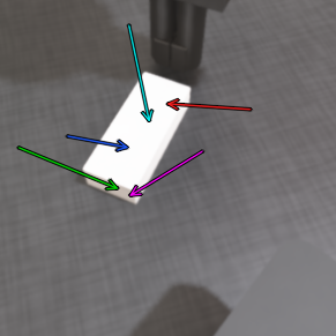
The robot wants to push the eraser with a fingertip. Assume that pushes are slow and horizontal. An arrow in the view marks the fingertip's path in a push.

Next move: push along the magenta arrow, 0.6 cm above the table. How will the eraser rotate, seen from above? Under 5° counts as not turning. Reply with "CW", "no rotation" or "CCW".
CW
